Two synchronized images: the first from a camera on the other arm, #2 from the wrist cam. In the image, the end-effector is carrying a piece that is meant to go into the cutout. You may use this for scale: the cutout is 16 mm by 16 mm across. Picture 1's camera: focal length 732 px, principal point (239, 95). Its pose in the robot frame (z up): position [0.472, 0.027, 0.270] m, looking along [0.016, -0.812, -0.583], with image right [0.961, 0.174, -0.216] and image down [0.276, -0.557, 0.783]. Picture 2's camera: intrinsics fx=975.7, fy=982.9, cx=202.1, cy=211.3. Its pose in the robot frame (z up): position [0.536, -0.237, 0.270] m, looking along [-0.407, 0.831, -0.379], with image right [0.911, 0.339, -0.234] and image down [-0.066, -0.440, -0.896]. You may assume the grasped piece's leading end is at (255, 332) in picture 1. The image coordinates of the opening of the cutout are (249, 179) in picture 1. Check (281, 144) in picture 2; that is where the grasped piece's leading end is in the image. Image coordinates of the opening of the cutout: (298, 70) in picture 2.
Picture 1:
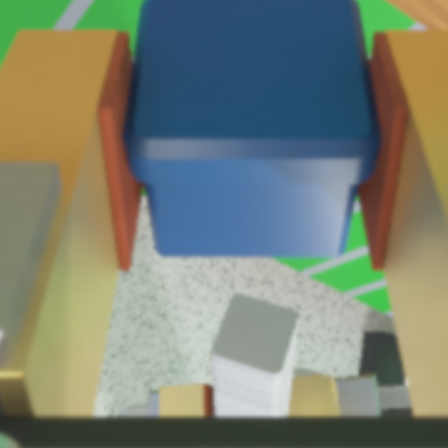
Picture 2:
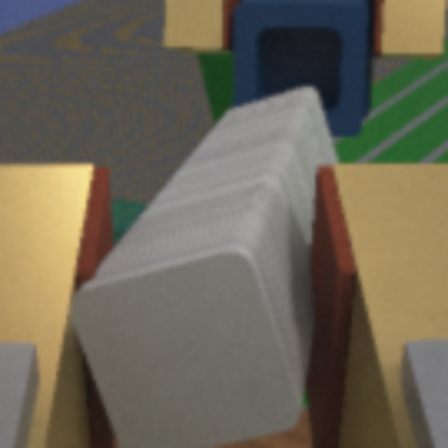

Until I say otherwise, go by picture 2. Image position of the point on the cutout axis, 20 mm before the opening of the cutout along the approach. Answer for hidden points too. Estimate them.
(288, 91)
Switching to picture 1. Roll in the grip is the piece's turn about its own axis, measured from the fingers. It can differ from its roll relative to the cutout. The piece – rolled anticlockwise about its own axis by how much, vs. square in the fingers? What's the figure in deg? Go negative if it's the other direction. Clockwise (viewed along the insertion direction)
18
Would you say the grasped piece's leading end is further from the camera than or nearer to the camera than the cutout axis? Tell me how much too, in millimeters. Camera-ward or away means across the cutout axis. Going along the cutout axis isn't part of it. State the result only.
further, 1.4 mm
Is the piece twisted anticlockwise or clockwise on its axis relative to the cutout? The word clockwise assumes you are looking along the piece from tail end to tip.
anticlockwise
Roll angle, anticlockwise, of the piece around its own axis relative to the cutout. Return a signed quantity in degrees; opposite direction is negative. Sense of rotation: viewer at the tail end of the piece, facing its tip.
19
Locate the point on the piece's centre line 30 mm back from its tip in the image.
(253, 398)
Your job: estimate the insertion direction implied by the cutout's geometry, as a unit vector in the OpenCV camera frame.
[0.00, -0.68, -0.73]
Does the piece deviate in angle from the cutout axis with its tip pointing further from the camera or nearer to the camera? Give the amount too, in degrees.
further, 2°
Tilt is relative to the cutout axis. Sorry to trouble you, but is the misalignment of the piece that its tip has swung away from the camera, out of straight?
Yes
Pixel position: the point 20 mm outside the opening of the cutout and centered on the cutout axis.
(247, 253)
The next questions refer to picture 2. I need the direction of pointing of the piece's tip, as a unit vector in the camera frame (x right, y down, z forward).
[0.17, -0.27, 0.95]
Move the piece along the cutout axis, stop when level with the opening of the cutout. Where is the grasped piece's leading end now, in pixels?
(307, 77)
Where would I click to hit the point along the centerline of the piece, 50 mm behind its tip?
(231, 255)
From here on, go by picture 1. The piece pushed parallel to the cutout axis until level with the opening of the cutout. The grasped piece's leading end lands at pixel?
(261, 171)
